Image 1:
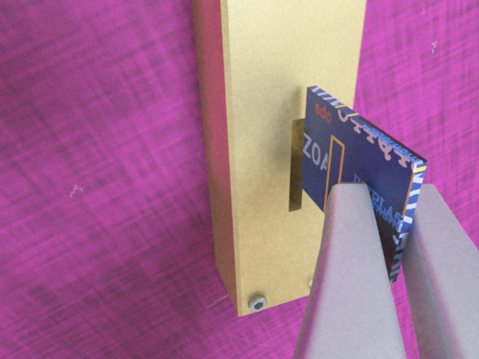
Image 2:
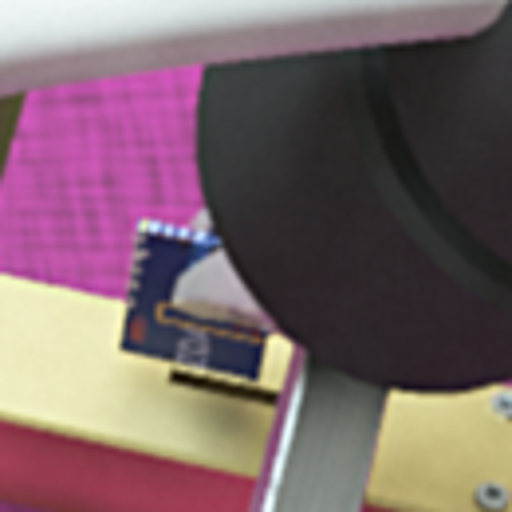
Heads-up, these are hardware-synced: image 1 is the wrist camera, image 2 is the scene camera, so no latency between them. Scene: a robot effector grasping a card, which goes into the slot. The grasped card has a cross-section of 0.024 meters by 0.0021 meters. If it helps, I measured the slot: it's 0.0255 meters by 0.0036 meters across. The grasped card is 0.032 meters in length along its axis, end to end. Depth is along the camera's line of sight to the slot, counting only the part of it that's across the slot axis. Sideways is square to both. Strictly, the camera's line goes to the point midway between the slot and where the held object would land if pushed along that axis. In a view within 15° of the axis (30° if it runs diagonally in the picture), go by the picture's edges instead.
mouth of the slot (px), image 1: [297, 168]
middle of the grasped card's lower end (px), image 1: [307, 139]
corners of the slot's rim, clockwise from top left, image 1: [292, 120], [307, 117], [301, 209], [288, 212]
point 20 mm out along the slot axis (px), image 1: [342, 217]
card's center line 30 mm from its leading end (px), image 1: [396, 222]
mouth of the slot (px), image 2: [243, 391]
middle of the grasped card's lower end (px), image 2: [189, 363]
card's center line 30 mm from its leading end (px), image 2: [210, 247]
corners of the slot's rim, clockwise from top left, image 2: [170, 366], [320, 400], [317, 416], [166, 382]
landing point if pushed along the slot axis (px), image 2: [186, 379]
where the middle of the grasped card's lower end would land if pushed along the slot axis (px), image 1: [298, 131]
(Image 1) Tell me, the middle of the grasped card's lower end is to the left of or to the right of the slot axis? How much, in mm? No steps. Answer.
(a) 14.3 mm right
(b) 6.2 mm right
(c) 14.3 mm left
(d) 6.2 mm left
b
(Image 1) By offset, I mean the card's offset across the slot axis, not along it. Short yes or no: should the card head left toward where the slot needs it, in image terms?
Yes
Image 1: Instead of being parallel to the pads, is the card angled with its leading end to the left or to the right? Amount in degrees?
left, 19°
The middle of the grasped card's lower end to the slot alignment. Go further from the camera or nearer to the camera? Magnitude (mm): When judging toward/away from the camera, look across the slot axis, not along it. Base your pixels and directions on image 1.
further, 7.6 mm
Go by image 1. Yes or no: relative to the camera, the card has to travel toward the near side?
No
